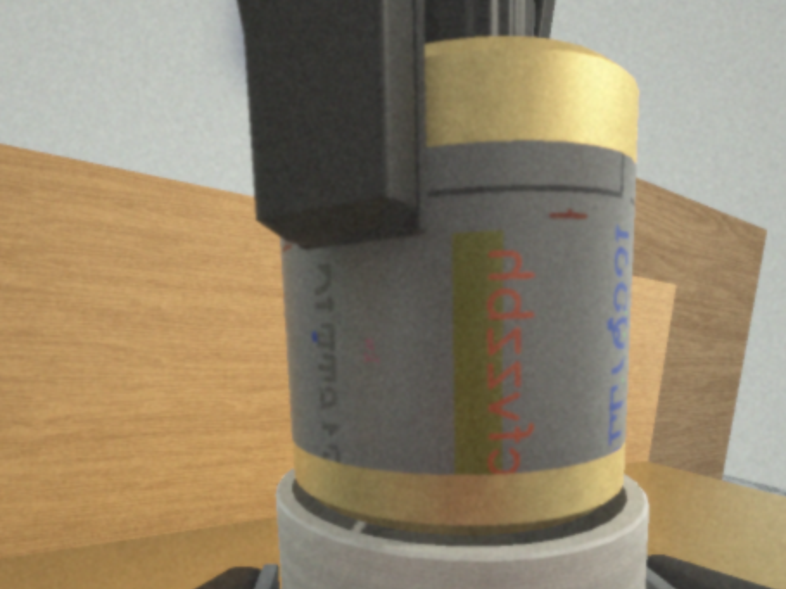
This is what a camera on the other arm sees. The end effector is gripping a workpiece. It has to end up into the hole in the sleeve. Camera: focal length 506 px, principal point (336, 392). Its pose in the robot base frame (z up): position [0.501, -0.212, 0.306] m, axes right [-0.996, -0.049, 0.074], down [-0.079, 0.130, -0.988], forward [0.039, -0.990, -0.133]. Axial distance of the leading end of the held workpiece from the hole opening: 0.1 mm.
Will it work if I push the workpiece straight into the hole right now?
Yes. It's lined up and straight, so guide it straight in.
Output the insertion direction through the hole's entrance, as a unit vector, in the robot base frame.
[-0.12, -0.02, -0.99]
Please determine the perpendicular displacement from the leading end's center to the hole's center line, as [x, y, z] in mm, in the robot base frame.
[0.0, 0.0, 0.0]
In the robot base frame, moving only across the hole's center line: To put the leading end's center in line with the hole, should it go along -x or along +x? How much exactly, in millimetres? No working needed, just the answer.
0.0 mm
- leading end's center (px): (447, 475)
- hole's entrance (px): (447, 476)
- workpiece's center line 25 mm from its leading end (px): (445, 304)
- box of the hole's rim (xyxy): [291, 438, 626, 546]
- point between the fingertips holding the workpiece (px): (439, 258)
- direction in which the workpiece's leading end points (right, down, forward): [0.05, 0.99, 0.15]
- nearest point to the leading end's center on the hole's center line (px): (447, 475)
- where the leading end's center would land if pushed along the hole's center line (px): (447, 476)
